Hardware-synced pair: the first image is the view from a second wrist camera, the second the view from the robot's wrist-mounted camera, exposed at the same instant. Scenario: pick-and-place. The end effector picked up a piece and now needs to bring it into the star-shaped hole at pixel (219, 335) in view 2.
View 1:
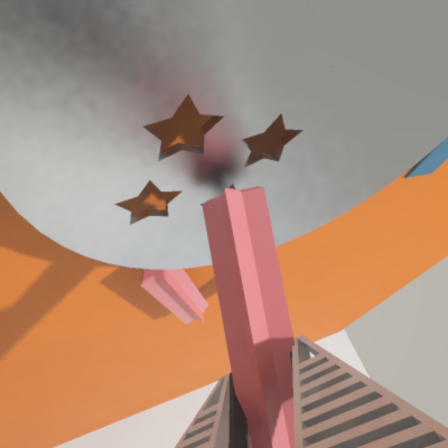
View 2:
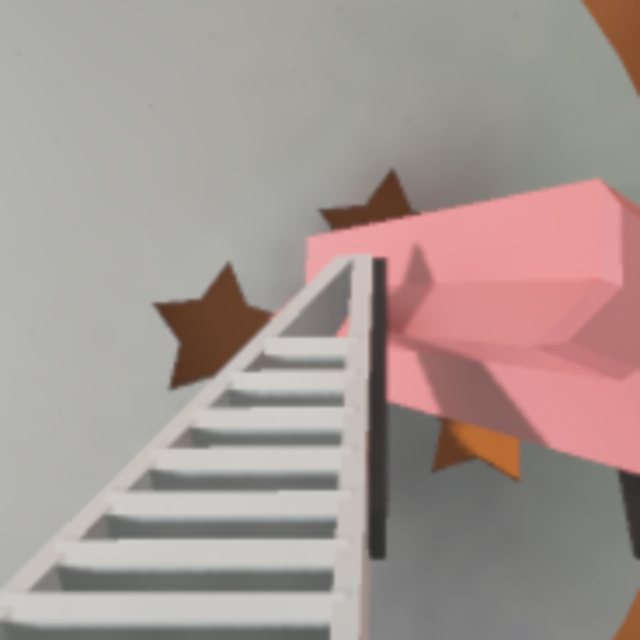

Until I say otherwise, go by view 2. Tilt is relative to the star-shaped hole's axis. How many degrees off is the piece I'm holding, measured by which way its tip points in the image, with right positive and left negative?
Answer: -17°

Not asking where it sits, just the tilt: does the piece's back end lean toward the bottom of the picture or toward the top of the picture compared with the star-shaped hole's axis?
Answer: Up

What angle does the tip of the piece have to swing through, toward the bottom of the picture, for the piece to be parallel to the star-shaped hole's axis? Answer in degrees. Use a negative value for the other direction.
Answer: -7

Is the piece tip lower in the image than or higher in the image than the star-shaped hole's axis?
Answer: Higher
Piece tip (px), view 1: (234, 195)
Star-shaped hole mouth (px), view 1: (269, 143)
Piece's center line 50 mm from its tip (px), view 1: (265, 359)
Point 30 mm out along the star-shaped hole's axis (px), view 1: (318, 230)
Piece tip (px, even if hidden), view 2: (339, 305)
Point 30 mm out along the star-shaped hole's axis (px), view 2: (180, 378)
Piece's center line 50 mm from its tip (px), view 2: (472, 310)
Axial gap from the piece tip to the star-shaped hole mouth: 4.4 mm
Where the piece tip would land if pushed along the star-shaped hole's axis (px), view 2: (341, 301)
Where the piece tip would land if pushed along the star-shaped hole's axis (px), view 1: (229, 184)
